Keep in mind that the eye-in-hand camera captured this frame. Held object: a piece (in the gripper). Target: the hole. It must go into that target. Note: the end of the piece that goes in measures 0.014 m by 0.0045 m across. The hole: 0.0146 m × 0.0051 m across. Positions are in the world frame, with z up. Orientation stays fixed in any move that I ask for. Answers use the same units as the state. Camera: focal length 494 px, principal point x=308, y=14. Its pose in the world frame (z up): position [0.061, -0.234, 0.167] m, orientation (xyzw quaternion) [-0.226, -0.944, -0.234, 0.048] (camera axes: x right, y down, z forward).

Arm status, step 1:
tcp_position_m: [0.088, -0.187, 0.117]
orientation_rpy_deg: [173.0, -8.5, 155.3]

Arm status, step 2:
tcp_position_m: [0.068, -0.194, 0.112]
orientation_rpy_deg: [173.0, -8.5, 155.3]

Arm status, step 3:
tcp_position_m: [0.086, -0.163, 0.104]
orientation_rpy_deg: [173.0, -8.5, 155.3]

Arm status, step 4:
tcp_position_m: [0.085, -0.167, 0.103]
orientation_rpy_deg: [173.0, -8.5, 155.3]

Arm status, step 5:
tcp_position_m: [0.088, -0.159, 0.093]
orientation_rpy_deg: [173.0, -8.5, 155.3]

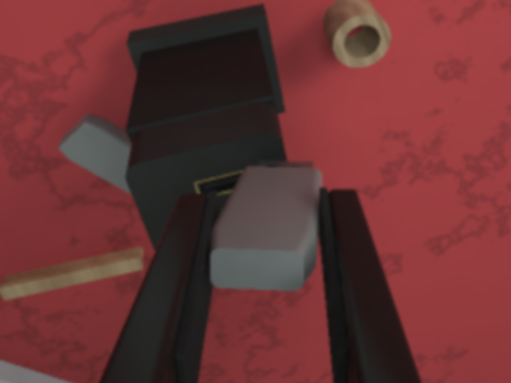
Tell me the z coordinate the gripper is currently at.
0.093 m
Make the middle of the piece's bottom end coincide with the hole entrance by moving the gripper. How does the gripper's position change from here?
[0.016, -0.001, -0.004]
